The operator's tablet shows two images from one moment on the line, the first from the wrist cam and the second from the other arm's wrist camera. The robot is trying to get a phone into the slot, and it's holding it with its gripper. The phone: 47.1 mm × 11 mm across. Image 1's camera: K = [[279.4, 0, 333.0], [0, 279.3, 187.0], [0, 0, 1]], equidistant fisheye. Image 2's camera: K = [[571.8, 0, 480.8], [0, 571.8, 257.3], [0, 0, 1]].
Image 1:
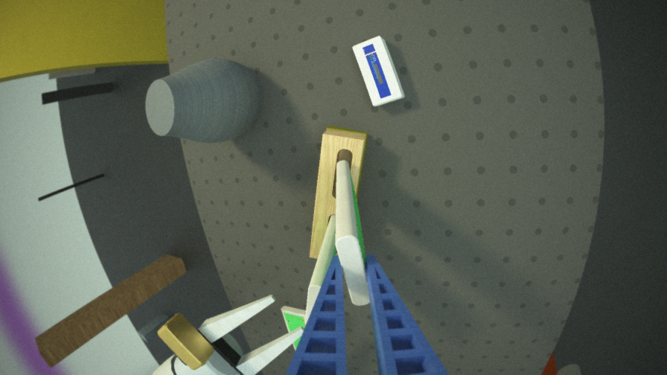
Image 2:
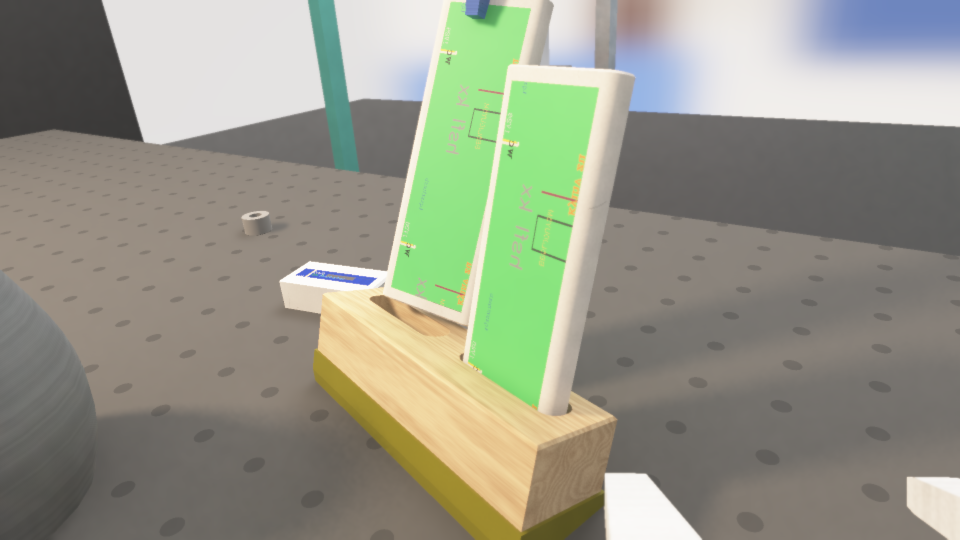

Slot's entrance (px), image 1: [342, 175]
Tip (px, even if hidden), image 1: [347, 184]
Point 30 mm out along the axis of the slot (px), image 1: [338, 186]
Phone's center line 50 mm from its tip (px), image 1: [349, 207]
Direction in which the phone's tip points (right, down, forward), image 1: [0.01, -0.36, 0.93]
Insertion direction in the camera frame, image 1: [0.13, -0.36, 0.92]
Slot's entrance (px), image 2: [407, 314]
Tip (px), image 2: [429, 309]
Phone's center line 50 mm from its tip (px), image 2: [454, 195]
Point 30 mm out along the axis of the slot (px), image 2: [416, 247]
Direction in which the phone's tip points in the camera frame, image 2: [-0.22, 0.96, 0.15]
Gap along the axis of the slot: 4 mm
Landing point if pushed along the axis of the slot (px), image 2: [428, 318]
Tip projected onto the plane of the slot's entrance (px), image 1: [347, 182]

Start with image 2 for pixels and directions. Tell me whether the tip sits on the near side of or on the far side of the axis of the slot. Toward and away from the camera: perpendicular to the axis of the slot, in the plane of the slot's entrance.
Near side

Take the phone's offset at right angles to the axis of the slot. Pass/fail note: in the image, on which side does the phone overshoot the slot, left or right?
Right

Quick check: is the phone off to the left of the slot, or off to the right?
It's off to the right.

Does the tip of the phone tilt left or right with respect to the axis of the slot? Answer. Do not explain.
Left

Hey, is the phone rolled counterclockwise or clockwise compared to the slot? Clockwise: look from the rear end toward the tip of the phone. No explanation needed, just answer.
Counterclockwise

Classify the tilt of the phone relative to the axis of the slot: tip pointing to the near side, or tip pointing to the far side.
Near side

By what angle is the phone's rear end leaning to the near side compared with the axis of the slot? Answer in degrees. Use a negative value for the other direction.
-5

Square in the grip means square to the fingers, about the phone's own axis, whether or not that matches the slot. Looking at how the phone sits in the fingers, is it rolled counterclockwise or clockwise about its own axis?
Counterclockwise
